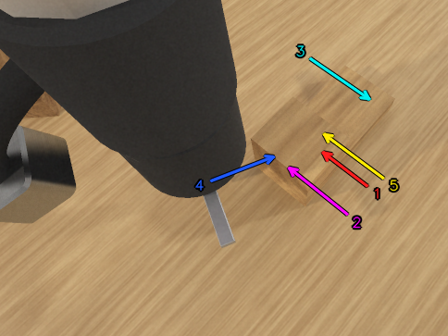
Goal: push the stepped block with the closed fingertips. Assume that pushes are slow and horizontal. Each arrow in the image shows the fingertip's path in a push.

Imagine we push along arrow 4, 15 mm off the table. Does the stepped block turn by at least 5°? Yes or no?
No
